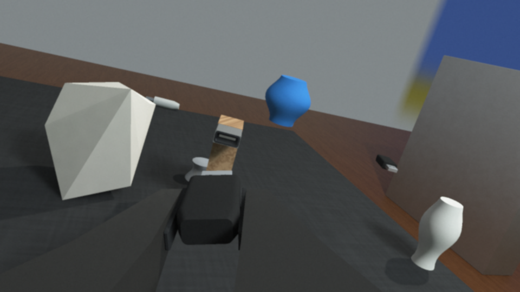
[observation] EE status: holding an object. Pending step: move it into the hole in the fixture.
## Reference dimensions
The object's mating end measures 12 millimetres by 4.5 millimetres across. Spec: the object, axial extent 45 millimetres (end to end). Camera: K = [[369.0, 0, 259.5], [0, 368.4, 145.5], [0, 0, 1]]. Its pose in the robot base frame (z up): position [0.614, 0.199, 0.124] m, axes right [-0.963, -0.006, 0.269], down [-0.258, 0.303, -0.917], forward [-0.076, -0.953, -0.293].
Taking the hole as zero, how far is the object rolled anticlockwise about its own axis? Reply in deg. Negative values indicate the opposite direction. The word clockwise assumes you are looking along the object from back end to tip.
16
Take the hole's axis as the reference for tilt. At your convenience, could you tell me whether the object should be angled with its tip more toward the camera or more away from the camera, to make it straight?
Toward
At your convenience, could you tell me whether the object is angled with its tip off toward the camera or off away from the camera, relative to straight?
Away
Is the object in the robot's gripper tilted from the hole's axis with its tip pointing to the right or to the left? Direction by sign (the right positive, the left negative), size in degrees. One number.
-2
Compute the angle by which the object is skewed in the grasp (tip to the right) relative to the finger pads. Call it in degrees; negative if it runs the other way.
-3
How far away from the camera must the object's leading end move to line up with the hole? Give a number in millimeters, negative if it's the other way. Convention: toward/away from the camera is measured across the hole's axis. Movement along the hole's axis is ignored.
5
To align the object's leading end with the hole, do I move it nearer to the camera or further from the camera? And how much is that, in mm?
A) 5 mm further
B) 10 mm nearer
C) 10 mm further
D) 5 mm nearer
A
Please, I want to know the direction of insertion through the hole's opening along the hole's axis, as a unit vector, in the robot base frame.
[0.02, -1.00, 0.00]
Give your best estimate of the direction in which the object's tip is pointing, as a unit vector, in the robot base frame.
[0.04, -1.00, -0.04]
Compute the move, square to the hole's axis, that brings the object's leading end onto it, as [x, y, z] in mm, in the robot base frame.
[-0.1, 0.0, -4.7]
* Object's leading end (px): [217, 175]
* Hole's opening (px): [226, 139]
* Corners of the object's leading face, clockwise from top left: [202, 170], [232, 170], [232, 180], [202, 181]
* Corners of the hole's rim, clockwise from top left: [217, 132], [238, 138], [236, 146], [215, 140]
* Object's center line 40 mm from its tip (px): [208, 223]
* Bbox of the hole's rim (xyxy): [215, 132, 238, 146]
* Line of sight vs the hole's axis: 17°
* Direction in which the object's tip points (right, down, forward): [-0.05, -0.28, 0.96]
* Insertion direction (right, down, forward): [-0.01, -0.31, 0.95]
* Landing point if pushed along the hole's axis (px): [228, 131]
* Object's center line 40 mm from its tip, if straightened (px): [204, 226]
